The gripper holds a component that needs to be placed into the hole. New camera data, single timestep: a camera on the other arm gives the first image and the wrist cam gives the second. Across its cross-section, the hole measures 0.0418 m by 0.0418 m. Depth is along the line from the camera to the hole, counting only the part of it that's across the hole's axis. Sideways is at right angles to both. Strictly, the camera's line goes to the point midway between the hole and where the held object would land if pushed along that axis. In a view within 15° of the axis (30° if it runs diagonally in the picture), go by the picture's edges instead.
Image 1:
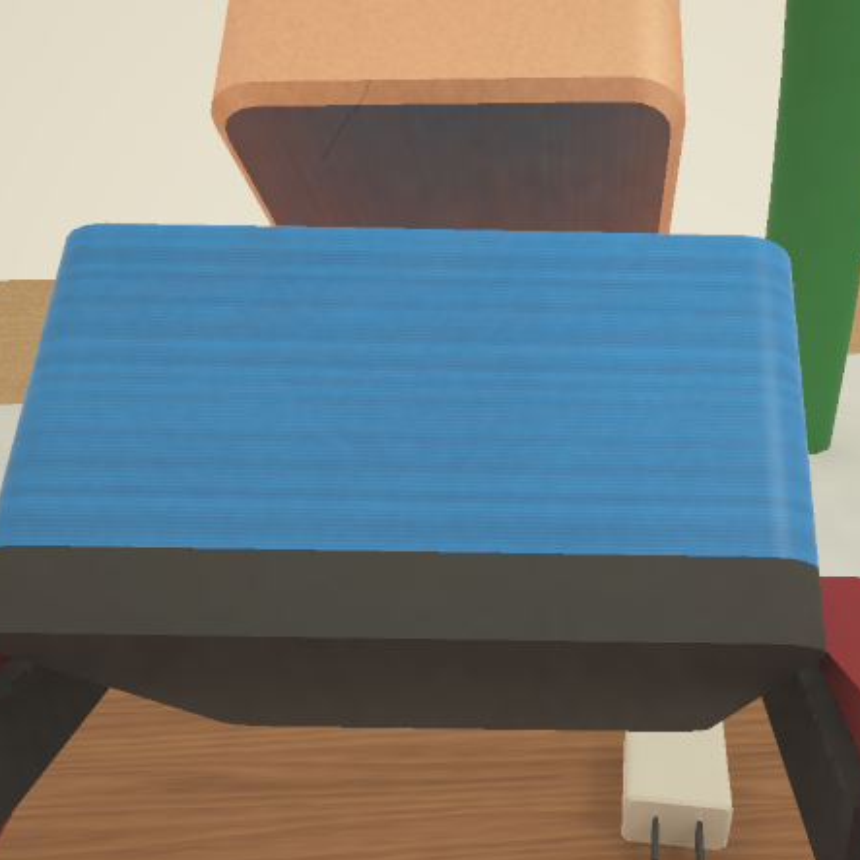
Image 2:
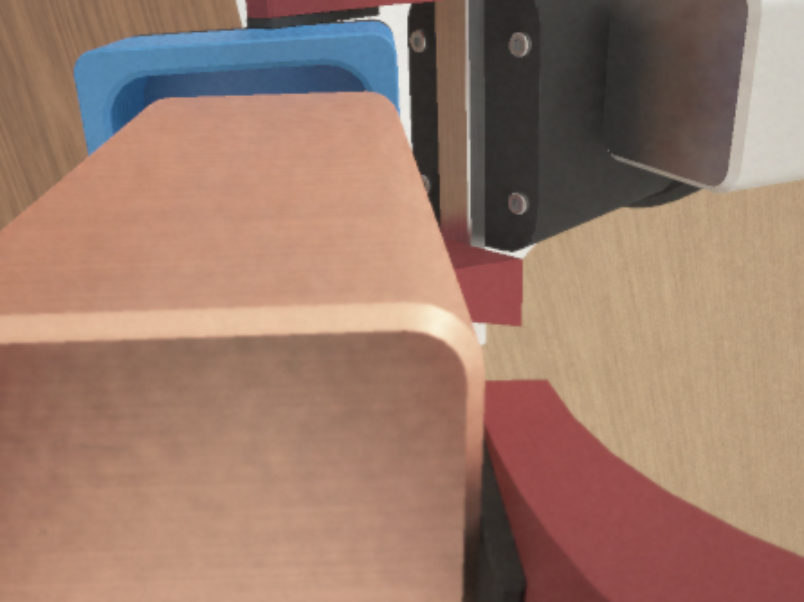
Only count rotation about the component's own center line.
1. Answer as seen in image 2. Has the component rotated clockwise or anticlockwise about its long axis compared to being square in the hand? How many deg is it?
2° anticlockwise
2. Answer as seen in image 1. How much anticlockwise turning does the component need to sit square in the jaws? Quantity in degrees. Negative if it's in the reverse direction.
2
